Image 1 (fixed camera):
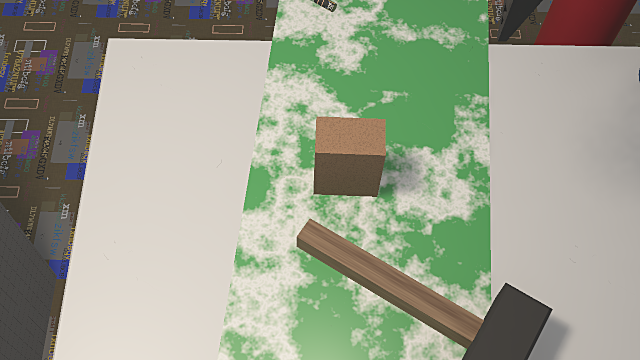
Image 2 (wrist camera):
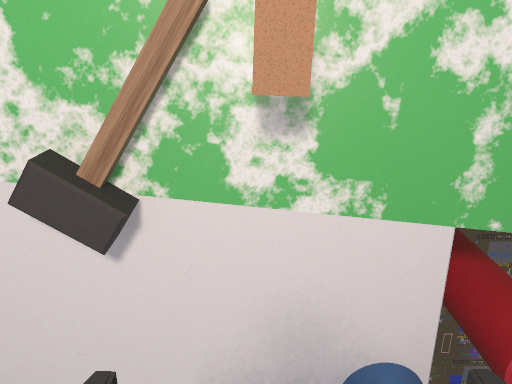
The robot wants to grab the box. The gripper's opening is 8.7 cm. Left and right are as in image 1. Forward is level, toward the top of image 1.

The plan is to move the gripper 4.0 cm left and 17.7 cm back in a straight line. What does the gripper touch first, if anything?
Nothing
